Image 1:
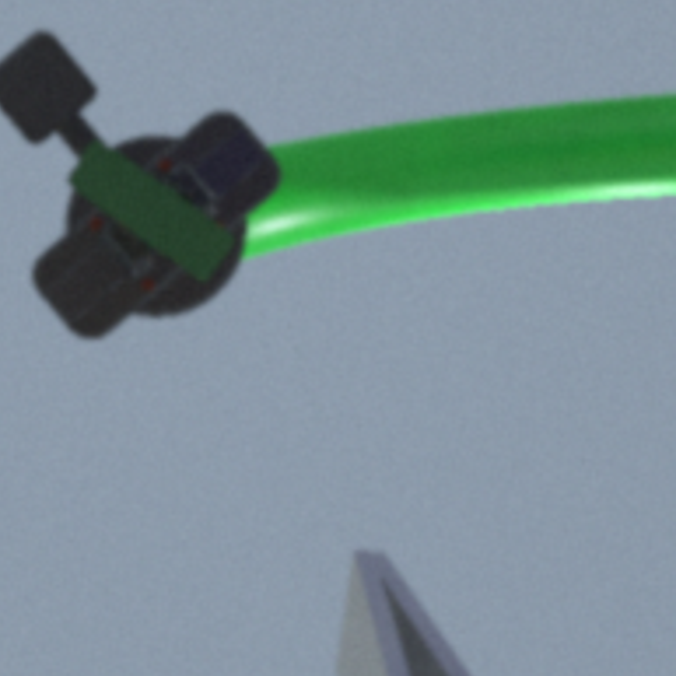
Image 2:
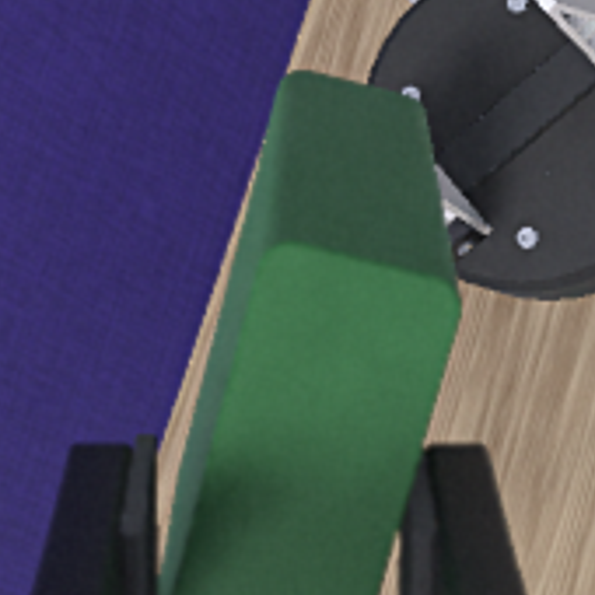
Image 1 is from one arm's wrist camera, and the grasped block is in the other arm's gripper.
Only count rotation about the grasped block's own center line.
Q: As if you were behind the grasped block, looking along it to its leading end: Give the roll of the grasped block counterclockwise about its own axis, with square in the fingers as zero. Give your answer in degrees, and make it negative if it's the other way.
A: -14
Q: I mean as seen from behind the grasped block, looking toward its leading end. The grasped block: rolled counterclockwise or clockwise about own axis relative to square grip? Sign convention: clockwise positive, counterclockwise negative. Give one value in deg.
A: 14
